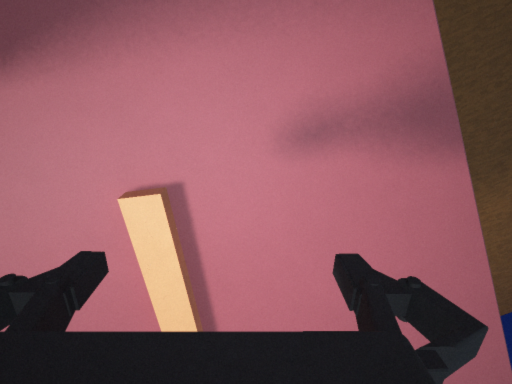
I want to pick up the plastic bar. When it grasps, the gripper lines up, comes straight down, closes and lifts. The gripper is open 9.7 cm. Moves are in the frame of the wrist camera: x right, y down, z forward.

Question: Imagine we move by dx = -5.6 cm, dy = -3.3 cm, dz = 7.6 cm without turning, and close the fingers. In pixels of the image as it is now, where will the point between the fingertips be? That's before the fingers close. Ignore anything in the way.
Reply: (157, 188)

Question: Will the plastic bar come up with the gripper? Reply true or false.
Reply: false
